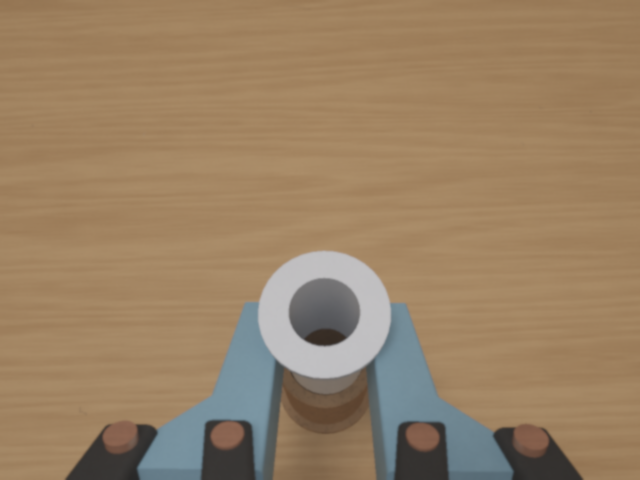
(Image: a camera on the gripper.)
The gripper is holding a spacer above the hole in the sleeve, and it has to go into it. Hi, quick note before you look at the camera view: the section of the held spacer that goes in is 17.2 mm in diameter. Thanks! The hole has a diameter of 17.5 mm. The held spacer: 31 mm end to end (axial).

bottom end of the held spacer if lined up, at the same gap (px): (325, 355)
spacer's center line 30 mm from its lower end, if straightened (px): (325, 313)
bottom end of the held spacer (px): (325, 355)

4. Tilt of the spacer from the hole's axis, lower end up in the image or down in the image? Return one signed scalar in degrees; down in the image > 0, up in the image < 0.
0

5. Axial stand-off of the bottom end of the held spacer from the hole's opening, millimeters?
Can't tell exactly from nearly end-on: about 0 to 9 mm. A look from the side would settle it.
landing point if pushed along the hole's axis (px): (325, 356)
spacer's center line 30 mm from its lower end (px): (324, 313)
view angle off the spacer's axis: 14°
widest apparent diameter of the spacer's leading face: 75 px
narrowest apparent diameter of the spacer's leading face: 74 px
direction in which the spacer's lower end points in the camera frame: [0.02, 0.44, 0.90]
